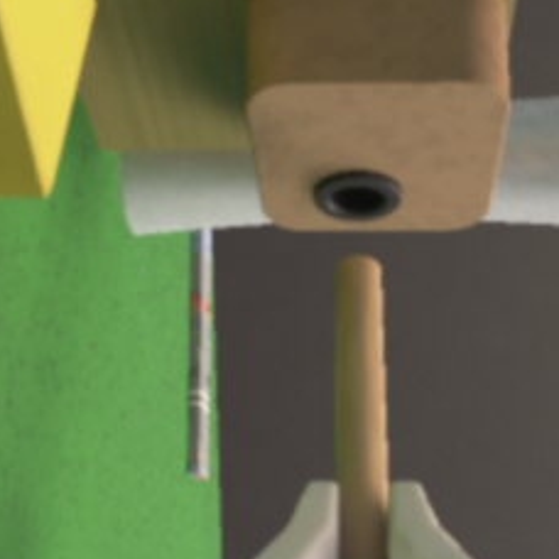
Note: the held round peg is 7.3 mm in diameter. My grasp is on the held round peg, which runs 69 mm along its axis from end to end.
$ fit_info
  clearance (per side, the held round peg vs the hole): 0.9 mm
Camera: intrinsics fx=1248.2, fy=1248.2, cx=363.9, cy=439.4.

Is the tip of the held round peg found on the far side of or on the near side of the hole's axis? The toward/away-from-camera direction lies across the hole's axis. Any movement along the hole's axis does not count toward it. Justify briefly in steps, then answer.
Leading end at [357, 271], hole at [357, 201]
Gap along the axis ≈ 11.4 mm
Pushed straight in, it lands at [357, 209]
Its miss has a component of 8.0 px to the far side
Scale that way ≈ 2.97 px/mm
Offset = 8.0 / 2.97 = 2.7 mm
Final answer: far side

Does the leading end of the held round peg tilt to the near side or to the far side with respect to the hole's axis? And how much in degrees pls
17° to the far side

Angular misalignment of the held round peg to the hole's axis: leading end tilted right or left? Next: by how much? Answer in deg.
1° left
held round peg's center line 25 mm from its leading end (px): [360, 390]
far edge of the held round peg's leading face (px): [358, 286]
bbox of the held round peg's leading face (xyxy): [335, 255, 379, 286]
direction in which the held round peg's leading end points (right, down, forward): [-0.02, -0.81, 0.59]
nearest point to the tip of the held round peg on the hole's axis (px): [357, 263]
